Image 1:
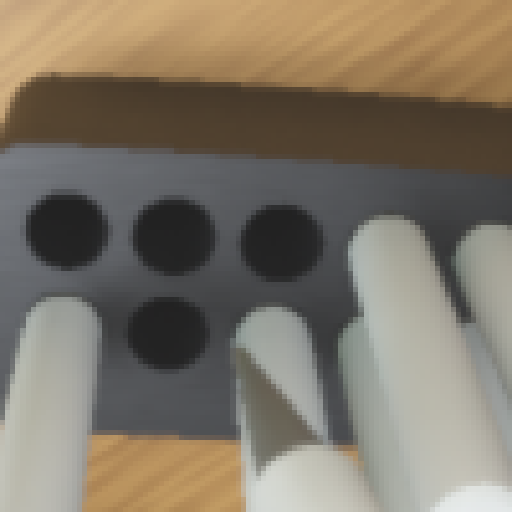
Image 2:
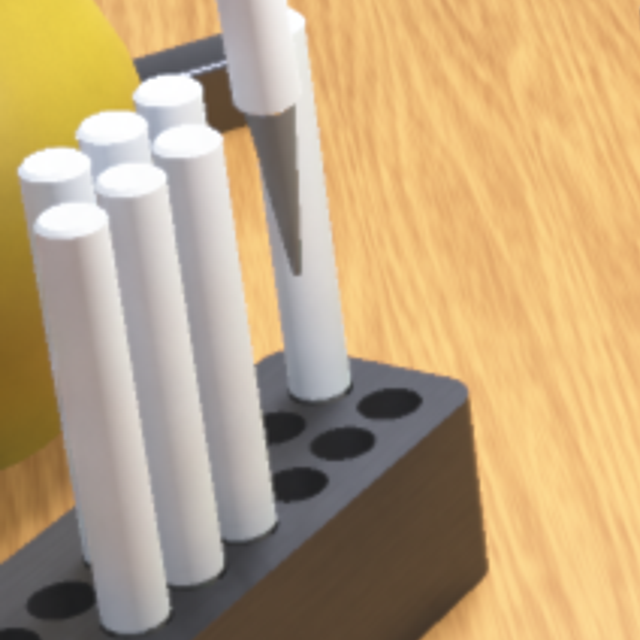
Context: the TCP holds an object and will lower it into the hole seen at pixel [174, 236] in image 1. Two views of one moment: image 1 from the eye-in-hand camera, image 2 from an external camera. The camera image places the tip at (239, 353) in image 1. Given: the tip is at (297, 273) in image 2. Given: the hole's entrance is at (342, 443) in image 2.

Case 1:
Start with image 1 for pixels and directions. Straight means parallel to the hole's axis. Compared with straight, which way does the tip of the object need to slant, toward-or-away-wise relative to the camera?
Toward the camera

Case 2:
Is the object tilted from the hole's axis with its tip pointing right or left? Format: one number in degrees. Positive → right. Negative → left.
-8.4

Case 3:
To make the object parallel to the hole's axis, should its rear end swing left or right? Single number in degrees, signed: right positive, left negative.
-8.4

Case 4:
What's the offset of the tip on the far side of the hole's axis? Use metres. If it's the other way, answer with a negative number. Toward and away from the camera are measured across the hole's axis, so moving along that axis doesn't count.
0.000

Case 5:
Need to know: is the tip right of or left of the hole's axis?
right

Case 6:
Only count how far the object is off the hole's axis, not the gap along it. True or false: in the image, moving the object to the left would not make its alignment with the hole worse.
True
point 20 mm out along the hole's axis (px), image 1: (173, 293)
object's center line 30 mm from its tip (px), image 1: (293, 465)
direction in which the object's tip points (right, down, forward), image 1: [-0.19, -0.43, 0.88]
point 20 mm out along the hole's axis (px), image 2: (330, 346)
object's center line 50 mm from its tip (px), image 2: (256, 32)
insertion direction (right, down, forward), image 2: [0.02, 0.90, 0.43]
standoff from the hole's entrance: 0.039 m
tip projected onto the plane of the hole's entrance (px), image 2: (323, 465)
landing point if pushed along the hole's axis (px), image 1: (230, 232)
